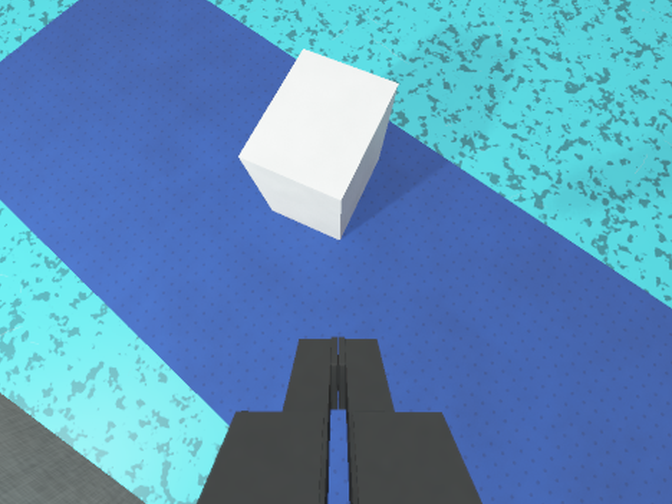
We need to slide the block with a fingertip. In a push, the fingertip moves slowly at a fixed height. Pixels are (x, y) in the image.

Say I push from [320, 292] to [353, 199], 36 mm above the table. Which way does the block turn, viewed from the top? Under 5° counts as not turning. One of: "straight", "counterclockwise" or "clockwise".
counterclockwise
